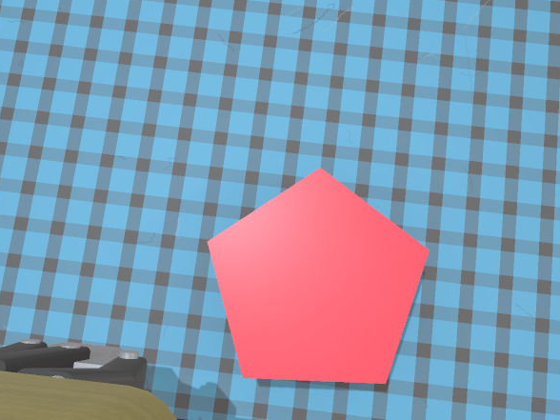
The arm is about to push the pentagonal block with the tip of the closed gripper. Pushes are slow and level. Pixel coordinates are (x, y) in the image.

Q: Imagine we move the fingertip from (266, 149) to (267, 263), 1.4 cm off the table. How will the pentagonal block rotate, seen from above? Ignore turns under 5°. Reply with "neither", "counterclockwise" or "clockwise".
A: counterclockwise
